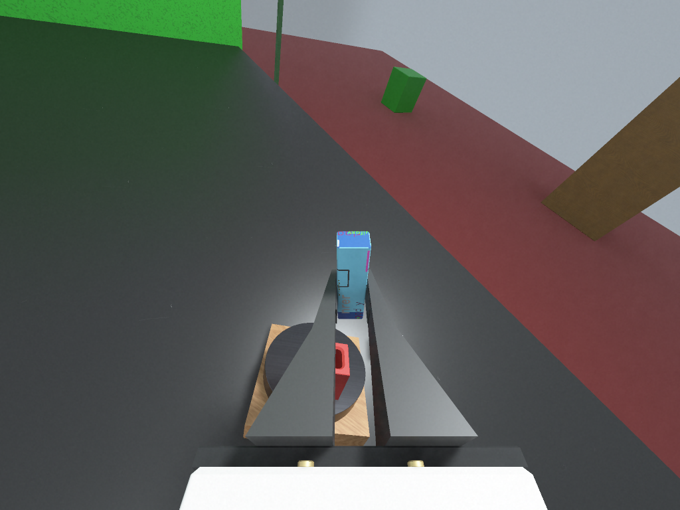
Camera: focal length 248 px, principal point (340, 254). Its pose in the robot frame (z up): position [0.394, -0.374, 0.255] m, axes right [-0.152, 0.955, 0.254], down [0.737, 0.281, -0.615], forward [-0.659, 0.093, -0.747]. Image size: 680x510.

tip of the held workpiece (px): (349, 310)
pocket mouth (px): (329, 356)
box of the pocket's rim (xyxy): [316, 345, 342, 367]
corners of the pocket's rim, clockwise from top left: (317, 345), (342, 348), (342, 367), (316, 364)
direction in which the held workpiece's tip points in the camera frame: [0.00, 0.72, 0.69]
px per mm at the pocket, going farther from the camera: 1.2
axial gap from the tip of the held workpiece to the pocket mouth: 4.78 cm
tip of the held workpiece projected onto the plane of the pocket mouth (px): (331, 356)
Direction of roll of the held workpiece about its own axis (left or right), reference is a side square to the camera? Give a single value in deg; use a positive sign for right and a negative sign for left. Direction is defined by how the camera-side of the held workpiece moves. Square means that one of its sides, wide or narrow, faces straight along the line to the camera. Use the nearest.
4
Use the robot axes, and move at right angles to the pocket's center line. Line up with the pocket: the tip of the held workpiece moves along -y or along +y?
-y
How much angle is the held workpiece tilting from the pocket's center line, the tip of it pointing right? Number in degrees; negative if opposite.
11
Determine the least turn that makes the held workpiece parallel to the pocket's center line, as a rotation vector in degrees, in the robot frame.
[-13, -13, -5]
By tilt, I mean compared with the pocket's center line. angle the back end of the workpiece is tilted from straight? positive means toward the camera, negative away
+16°
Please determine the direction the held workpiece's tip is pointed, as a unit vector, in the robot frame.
[0.08, 0.27, -0.96]
